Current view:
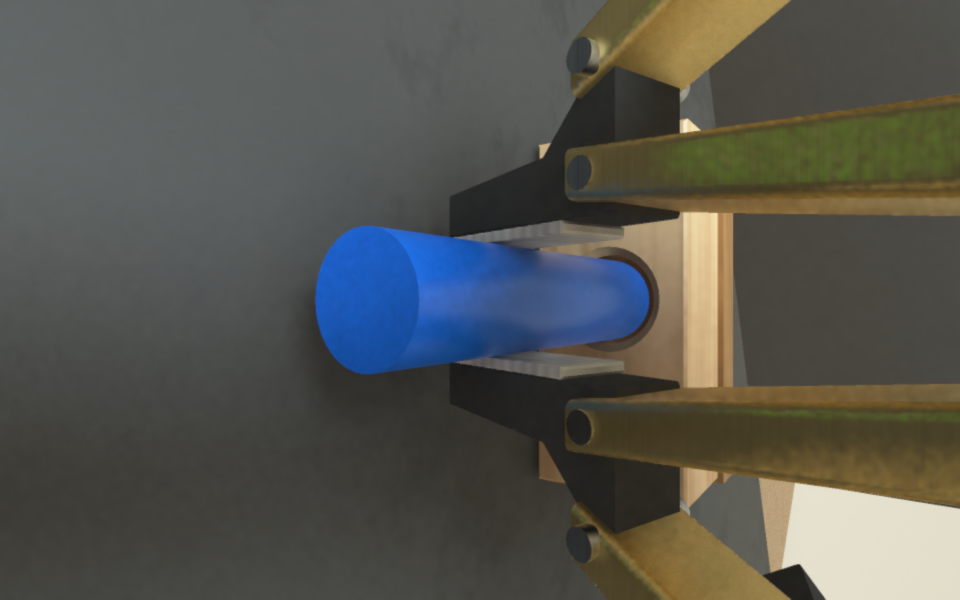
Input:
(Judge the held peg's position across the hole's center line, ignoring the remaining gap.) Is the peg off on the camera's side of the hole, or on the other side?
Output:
the camera's side
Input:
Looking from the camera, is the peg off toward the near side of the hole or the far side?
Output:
Near side
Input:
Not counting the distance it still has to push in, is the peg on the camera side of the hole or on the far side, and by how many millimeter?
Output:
On the camera side, 1.0 mm.
